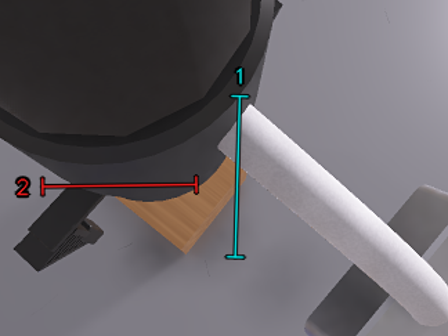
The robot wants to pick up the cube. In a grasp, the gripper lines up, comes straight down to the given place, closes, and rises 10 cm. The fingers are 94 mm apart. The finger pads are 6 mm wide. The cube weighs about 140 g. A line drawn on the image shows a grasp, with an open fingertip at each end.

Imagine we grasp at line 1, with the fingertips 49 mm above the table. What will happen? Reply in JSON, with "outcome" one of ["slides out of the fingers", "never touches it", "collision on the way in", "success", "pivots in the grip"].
{"outcome": "slides out of the fingers"}
